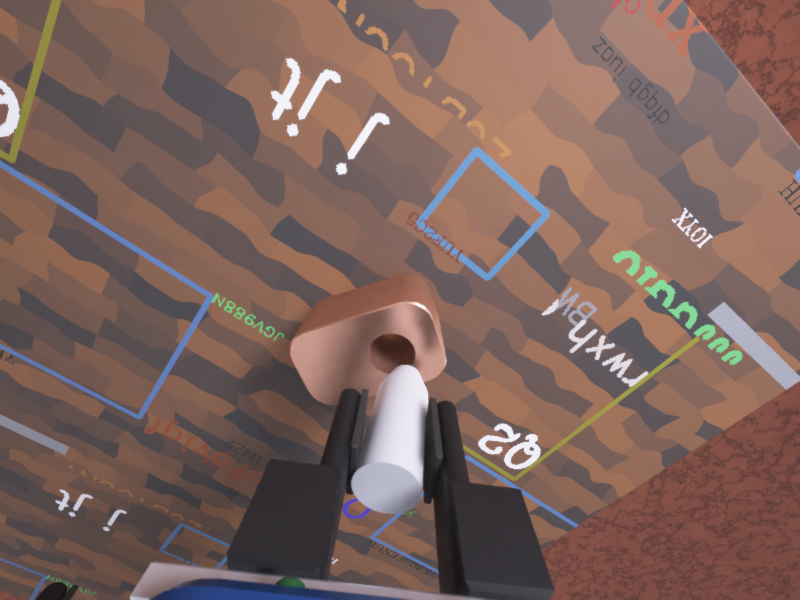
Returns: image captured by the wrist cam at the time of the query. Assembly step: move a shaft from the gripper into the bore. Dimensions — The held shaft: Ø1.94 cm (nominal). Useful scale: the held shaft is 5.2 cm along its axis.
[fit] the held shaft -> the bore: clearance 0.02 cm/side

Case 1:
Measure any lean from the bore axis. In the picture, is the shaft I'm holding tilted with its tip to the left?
No
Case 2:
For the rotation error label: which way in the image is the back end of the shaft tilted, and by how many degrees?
Left, 6°
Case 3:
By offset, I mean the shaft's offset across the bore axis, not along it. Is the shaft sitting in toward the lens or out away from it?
out
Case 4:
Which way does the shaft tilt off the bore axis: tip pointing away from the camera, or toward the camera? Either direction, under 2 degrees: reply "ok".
ok
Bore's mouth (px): (391, 354)
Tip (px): (406, 377)
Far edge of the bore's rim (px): (391, 374)
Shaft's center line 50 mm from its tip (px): (387, 482)
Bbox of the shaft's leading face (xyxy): [391, 364, 420, 389]
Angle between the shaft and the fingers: 6 degrees
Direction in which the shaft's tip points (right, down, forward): [0.12, -0.37, 0.92]
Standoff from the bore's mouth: 4.5 mm
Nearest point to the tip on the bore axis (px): (391, 360)
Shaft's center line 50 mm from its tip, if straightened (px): (404, 485)
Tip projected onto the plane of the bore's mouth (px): (406, 371)
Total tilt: 6 degrees
